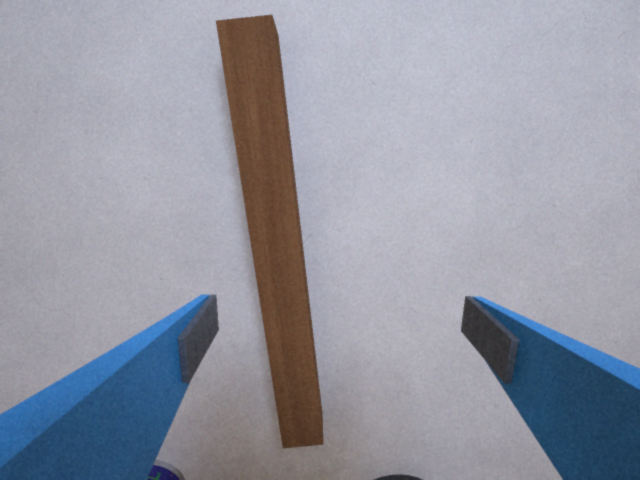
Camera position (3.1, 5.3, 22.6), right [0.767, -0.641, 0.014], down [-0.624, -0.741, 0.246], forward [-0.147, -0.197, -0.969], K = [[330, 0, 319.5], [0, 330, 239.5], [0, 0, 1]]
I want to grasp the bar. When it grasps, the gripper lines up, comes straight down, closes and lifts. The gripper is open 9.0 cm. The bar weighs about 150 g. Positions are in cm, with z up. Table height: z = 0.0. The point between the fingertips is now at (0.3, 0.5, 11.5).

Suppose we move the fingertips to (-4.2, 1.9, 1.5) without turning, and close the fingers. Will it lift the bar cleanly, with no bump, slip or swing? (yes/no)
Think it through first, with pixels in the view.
Open fingertips: (197, 267) and (331, 268)
Their height above the table: 1.5 cm
Way in: clear.
The fingers overlap it by 1.5 cm from their tips.
Width at the pads: 3.0 cm
Once gripped, the pads press on it head-on.
Weight: about 150 g
Center of mass: (280, 260), 0.6 cm horizontally from the middle of where it's gripped
The pads can hold that.
Answer: yes
